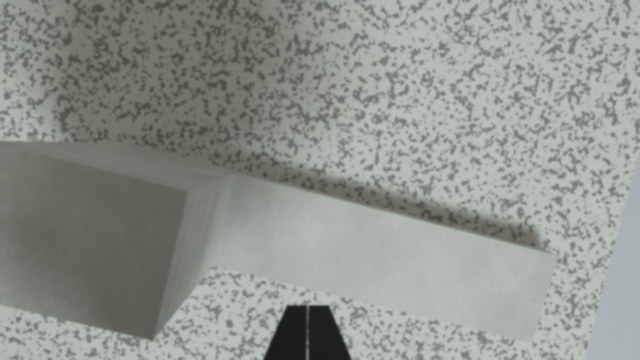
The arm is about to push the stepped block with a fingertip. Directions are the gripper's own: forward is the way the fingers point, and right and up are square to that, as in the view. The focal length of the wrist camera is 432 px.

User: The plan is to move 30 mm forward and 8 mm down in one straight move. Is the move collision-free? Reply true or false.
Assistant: true
